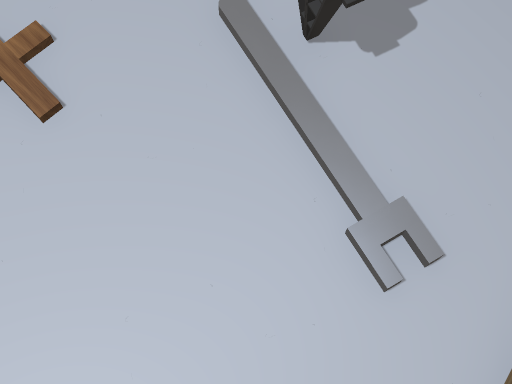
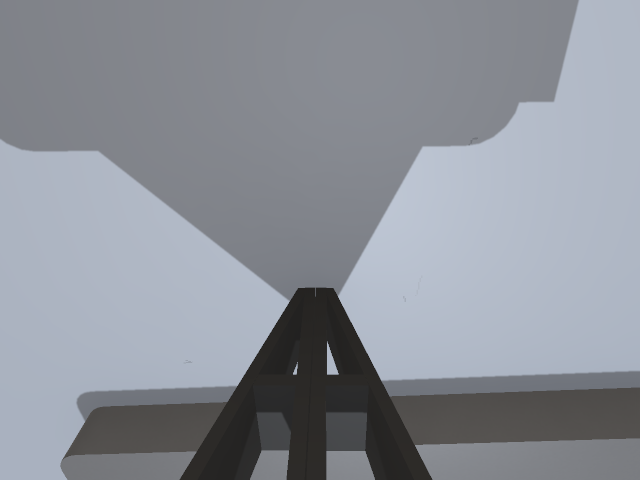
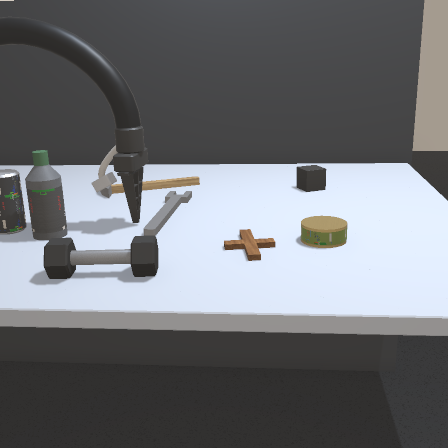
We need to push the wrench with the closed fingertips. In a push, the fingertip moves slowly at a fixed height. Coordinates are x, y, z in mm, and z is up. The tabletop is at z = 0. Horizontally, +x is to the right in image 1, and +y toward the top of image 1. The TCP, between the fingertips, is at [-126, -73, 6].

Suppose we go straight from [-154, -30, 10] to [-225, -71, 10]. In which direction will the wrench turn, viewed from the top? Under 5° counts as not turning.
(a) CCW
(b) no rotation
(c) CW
a
